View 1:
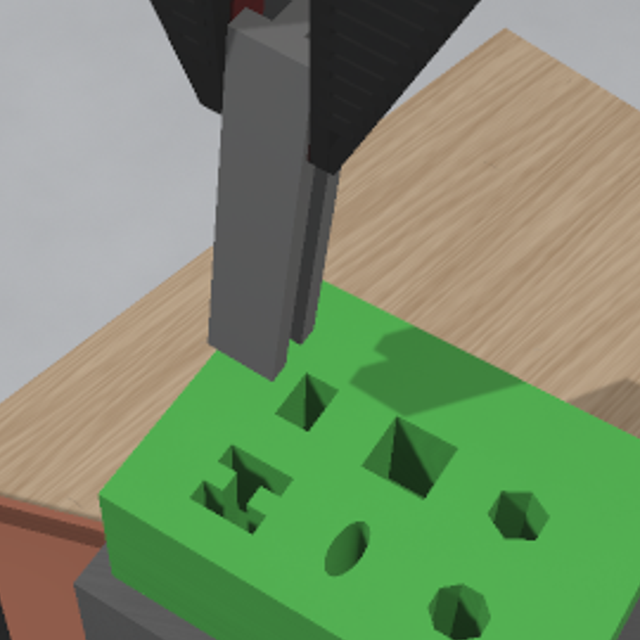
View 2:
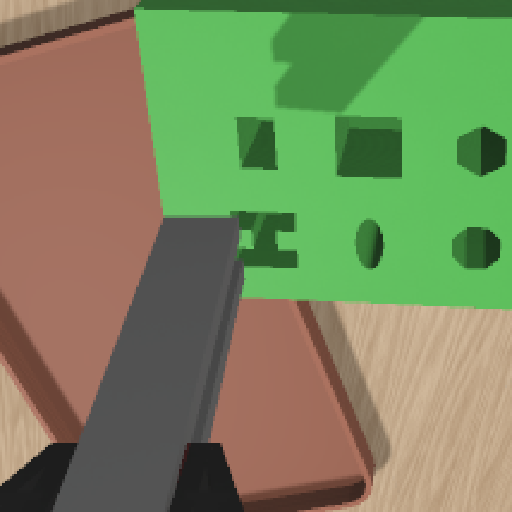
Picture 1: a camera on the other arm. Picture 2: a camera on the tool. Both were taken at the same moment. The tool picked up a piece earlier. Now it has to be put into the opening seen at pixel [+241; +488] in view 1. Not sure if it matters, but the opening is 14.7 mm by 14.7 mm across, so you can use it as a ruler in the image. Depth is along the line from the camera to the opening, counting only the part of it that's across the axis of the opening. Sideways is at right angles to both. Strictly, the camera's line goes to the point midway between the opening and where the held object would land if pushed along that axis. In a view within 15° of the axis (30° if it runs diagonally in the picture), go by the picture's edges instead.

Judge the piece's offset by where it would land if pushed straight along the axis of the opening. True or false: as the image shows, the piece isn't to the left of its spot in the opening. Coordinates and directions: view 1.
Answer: True

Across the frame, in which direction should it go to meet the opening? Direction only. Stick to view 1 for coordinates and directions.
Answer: left

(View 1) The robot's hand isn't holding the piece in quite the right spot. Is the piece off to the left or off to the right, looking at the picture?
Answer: It's off to the right.

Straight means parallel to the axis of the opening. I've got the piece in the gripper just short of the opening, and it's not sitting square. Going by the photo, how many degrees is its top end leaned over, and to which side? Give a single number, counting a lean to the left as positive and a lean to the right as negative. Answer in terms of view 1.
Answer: -4°

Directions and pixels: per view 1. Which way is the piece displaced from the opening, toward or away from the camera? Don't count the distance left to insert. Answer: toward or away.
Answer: away

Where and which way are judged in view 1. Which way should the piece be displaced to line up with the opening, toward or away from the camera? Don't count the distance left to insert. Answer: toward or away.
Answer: toward

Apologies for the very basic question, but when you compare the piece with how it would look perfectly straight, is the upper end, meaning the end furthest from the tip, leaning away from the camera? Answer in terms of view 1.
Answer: No
